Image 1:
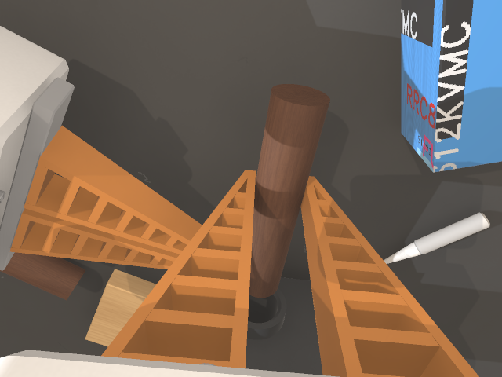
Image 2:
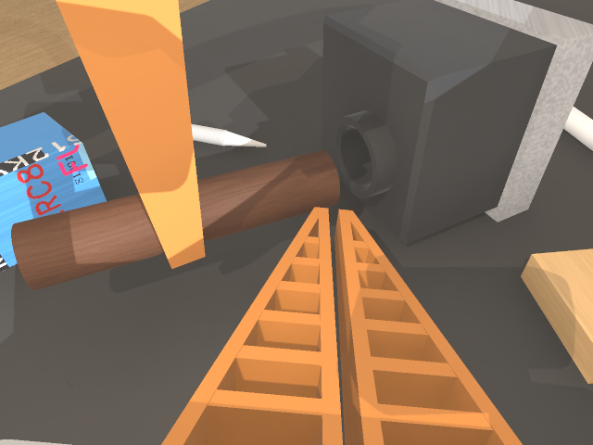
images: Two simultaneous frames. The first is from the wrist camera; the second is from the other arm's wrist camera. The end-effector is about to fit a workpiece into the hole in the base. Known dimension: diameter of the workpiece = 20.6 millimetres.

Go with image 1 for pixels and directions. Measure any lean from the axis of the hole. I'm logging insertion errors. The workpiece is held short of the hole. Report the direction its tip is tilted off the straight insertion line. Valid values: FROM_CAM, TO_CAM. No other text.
FROM_CAM
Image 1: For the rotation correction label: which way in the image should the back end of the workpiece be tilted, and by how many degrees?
Left, 2°
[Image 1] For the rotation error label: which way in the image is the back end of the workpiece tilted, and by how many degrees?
Right, 2°
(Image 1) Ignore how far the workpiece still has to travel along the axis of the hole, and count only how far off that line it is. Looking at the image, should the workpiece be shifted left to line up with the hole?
No
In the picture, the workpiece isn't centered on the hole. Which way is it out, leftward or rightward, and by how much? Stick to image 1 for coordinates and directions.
Leftward, 0.8 mm
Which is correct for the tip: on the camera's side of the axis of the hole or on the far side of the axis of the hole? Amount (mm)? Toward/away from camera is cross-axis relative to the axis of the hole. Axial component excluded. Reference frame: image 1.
4.6 mm to the far side
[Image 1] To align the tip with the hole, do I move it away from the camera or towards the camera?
towards
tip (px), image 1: [259, 280]
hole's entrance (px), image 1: [257, 302]
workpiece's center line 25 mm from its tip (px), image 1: [266, 246]
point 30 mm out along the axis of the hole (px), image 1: [263, 261]
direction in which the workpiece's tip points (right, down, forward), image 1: [-0.13, 0.81, 0.57]
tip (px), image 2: [326, 177]
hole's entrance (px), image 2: [352, 158]
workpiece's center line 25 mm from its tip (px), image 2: [262, 194]
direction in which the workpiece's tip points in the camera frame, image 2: [0.91, -0.27, 0.31]
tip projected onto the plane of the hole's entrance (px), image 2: [352, 169]
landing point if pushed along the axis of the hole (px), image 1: [256, 295]
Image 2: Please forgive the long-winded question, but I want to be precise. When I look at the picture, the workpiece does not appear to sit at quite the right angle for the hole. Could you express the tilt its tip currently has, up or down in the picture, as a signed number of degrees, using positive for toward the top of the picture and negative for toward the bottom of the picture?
-3°
